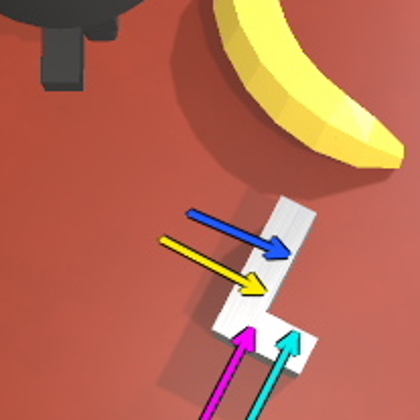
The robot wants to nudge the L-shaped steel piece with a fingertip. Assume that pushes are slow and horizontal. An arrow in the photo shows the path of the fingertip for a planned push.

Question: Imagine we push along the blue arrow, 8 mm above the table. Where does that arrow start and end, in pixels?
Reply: From (190, 213) to (285, 254)

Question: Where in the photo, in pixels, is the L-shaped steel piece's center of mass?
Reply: (267, 296)

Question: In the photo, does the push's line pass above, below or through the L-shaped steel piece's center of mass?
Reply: Above it

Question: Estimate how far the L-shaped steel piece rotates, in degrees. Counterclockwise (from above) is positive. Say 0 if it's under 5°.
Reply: -32
